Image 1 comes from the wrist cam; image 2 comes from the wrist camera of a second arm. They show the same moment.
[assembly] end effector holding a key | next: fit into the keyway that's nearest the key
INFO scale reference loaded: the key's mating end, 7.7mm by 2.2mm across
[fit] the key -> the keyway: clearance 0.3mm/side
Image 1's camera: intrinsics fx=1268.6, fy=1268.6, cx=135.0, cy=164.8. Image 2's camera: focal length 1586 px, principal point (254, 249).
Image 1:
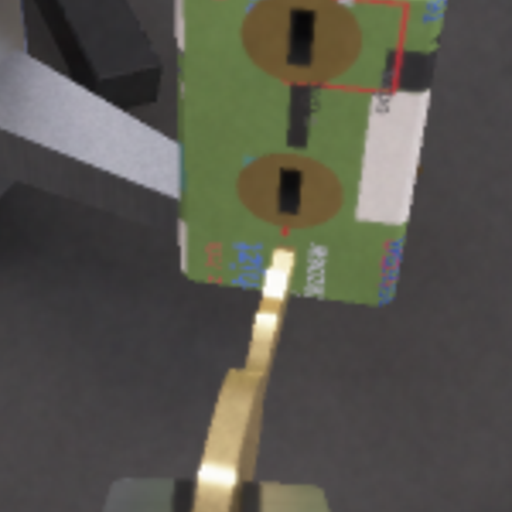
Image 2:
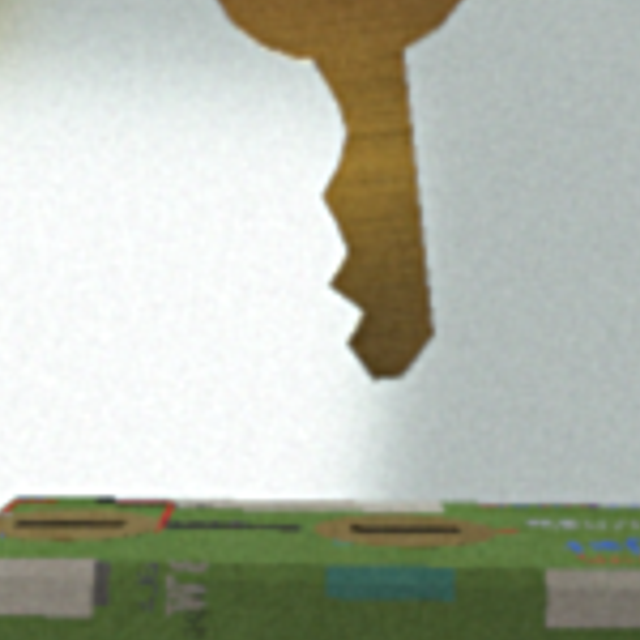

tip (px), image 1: (286, 252)
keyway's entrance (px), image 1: (289, 191)
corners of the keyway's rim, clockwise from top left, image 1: (280, 167), (302, 170), (298, 215), (277, 212)
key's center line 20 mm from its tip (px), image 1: (255, 374)
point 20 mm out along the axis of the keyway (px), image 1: (269, 314)
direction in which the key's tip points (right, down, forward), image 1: [0.26, -0.61, 0.75]
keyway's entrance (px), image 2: (404, 530)
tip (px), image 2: (387, 377)
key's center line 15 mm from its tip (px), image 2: (366, 182)
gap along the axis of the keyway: 11.4 mm
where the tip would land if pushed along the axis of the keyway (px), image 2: (385, 527)
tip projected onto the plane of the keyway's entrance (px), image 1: (297, 185)
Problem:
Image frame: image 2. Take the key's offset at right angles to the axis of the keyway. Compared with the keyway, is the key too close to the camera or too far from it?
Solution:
Too far
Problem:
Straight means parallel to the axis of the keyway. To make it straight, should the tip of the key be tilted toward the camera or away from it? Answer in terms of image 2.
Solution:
The tip should be tilted 4° toward the camera.
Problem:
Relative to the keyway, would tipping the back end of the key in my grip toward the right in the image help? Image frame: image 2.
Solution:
Yes
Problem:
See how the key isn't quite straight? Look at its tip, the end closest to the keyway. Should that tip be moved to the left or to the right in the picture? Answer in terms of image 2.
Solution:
Left
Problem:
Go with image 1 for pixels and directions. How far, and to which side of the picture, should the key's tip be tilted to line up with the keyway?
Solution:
4° to the left
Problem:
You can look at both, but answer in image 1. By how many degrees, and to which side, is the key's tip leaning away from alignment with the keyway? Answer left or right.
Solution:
4 degrees, right
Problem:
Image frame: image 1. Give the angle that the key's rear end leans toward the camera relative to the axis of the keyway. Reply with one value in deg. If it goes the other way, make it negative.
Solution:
7
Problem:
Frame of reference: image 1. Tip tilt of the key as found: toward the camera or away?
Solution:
As found, the tip is tilted 7° away from the camera.
